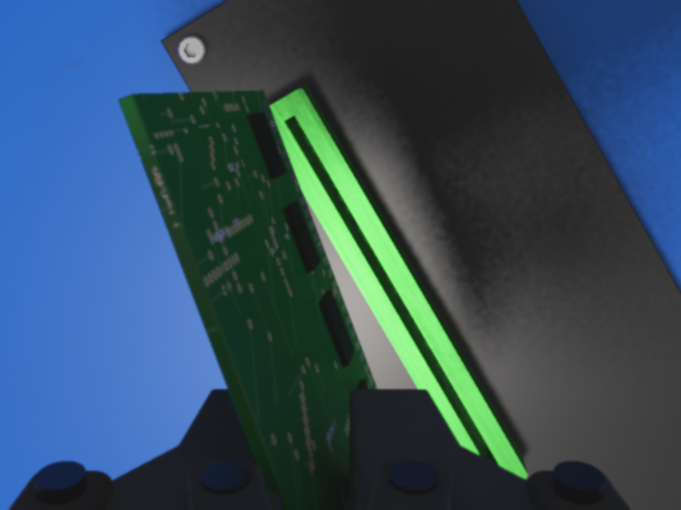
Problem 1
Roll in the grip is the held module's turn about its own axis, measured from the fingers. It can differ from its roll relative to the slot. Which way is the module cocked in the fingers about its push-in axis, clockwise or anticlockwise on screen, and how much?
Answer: anticlockwise, 21.2°
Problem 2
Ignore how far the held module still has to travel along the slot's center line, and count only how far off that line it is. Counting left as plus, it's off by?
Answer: 5.4 mm
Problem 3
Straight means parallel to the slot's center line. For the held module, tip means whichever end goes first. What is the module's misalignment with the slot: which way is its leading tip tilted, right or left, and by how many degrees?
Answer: Right, 3.0 degrees
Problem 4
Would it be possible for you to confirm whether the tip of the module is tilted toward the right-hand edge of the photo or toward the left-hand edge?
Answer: It is tilted toward the right-hand edge.
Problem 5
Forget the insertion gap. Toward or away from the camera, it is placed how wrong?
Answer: Too much toward the camera
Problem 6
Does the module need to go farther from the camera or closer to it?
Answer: Farther from the camera, by 6.2 mm.
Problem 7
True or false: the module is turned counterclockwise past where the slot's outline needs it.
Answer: False
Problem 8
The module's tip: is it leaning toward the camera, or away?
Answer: away
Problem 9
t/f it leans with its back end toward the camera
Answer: true
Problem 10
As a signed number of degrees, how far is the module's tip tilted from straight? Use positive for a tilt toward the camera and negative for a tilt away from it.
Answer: -4.4°
